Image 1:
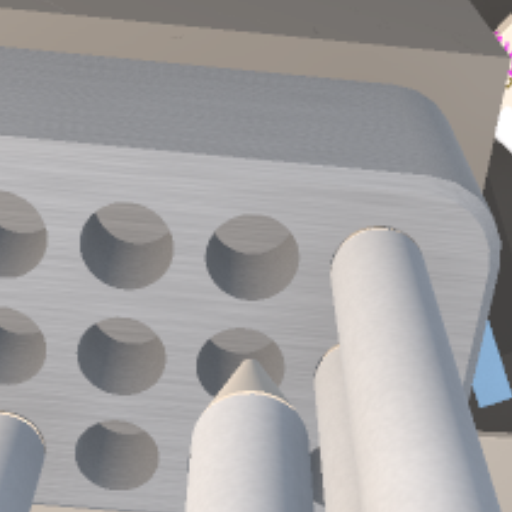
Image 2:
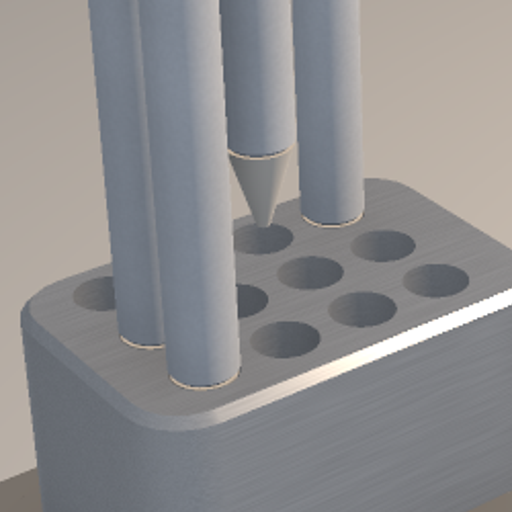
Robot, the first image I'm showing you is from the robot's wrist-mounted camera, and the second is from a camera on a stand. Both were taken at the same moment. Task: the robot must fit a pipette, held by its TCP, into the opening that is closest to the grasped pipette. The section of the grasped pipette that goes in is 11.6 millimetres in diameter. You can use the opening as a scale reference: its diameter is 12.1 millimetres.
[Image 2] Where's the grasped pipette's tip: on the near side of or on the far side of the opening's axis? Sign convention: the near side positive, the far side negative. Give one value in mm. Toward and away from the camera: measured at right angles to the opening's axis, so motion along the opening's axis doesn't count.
-4

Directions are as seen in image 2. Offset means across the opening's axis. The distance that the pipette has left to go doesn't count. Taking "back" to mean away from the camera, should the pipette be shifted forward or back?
forward

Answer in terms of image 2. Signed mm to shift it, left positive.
-3 mm

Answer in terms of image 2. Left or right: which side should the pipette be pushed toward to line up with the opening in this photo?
right
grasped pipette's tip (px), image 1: (250, 367)
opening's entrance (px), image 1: (252, 258)
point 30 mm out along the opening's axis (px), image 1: (251, 372)
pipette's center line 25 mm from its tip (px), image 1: (249, 493)
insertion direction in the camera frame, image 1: [0.02, -0.52, 0.85]
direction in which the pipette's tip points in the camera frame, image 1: [0.02, -0.52, 0.85]
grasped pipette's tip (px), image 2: (263, 224)
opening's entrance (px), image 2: (285, 339)
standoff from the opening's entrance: 21 mm
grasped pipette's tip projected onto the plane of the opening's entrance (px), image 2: (268, 328)
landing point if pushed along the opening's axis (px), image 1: (251, 290)
